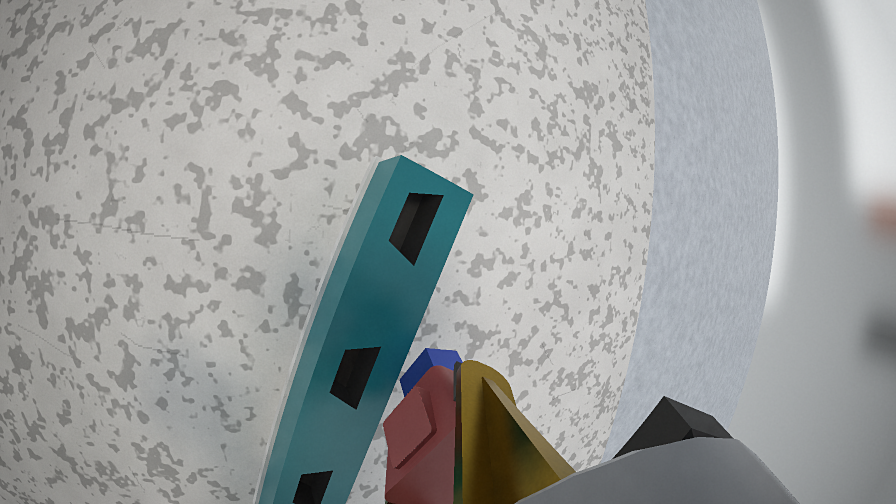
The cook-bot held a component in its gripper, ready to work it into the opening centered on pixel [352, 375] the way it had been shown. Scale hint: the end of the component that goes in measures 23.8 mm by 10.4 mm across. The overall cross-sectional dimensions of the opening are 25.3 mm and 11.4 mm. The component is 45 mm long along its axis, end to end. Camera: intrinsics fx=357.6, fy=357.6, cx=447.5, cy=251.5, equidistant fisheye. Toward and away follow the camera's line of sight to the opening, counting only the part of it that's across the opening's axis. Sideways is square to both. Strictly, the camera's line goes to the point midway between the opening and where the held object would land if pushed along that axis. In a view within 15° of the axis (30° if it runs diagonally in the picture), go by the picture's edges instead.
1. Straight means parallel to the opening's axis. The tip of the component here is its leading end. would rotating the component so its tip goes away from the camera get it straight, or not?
yes
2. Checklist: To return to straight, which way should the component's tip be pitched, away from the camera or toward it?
The tip should be pitched 5.9° away from the camera.
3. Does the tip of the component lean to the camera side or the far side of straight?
It leans to the camera side, by 5.9°.
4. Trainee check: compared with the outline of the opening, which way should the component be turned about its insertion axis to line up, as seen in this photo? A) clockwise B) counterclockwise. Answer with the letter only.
B
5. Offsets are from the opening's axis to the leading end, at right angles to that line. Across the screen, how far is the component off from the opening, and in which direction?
21.1 mm to the right
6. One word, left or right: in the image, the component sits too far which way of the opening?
right
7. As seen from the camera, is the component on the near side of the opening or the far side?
far
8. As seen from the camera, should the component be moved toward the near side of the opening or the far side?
near
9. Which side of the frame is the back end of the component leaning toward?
Left
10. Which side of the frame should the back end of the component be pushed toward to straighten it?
Right
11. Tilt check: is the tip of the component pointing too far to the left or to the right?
right
